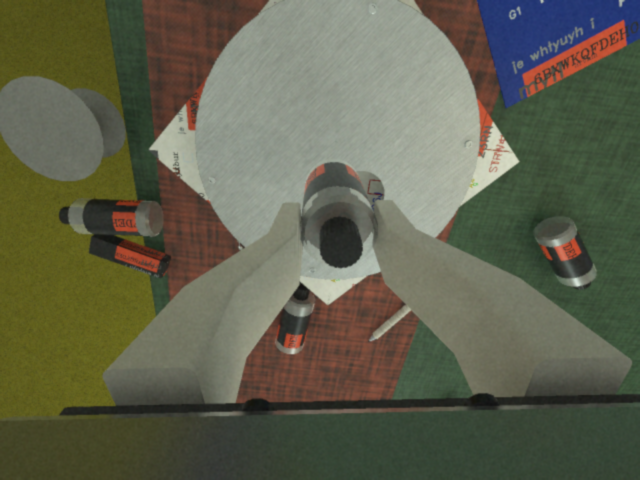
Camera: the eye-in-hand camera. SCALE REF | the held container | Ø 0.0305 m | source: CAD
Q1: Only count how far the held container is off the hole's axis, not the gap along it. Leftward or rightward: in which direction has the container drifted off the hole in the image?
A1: Leftward

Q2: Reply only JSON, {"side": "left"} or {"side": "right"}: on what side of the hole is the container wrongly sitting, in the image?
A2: {"side": "left"}

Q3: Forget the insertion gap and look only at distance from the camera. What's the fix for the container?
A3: Move it away from the camera.
